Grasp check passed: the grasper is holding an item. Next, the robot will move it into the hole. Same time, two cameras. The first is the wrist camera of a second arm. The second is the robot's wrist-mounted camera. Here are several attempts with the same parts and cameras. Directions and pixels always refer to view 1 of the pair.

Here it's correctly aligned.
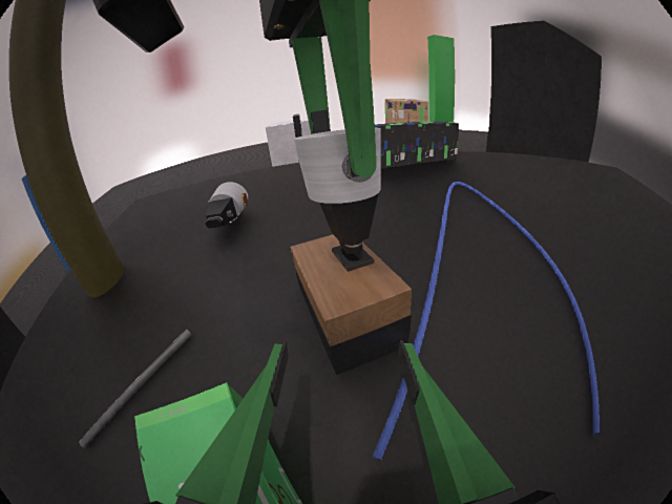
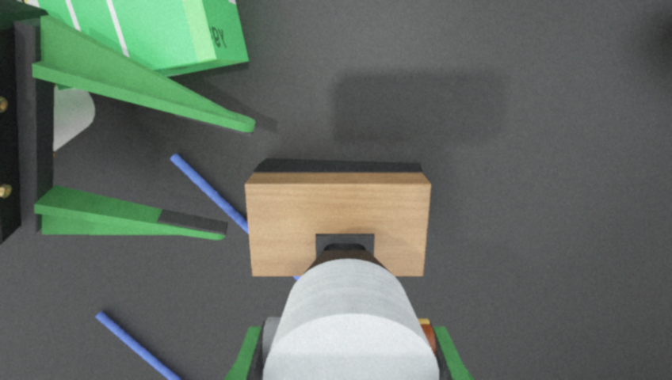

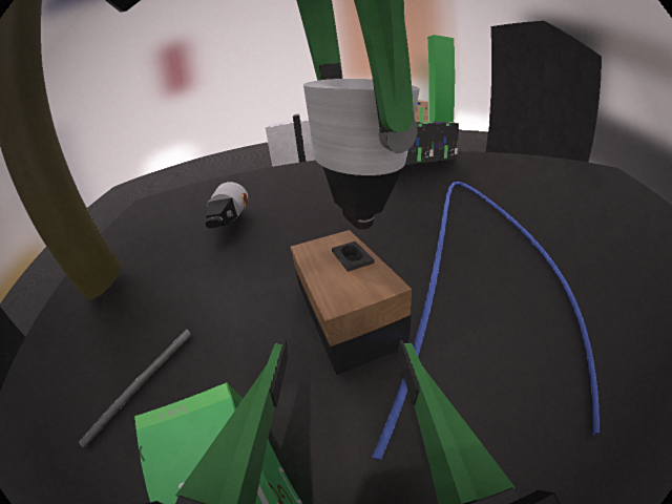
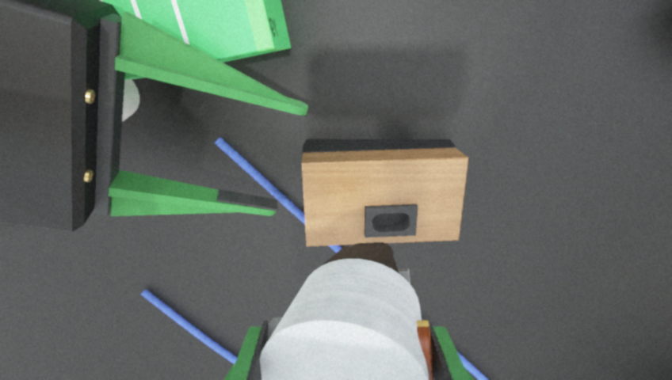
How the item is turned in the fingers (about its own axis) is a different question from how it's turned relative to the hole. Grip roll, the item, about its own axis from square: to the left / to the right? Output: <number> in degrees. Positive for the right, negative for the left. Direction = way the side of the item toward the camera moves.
10

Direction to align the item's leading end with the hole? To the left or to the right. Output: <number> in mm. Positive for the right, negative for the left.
-4.9
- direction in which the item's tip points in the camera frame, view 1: [0.02, 0.72, 0.69]
